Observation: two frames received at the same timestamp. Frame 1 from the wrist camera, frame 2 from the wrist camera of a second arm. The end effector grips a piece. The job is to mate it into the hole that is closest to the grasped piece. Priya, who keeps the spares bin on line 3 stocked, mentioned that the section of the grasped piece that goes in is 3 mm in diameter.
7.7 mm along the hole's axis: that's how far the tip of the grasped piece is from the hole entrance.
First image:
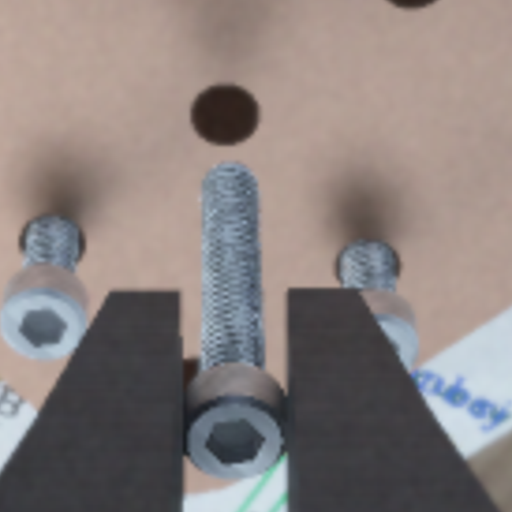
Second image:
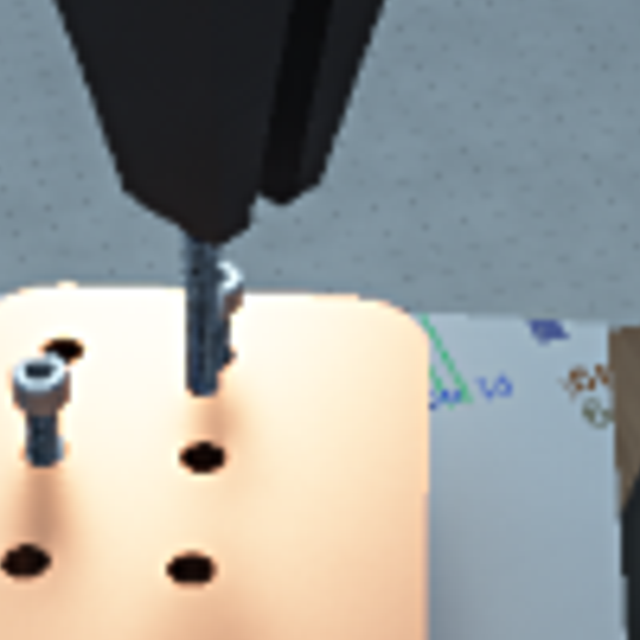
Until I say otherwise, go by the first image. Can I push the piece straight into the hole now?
Yes. It's lined up and straight, so push it straight in.
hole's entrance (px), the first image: (225, 115)
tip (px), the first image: (229, 185)
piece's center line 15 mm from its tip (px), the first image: (233, 353)
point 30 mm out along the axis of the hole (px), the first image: (226, 454)
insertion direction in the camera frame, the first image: [0.01, -0.61, 0.79]
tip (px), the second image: (202, 386)
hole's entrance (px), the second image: (203, 457)
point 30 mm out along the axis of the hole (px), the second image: (202, 146)
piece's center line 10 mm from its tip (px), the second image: (202, 284)
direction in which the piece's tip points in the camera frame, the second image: [-0.03, 0.62, 0.78]
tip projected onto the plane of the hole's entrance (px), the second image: (202, 460)
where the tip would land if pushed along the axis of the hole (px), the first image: (229, 112)
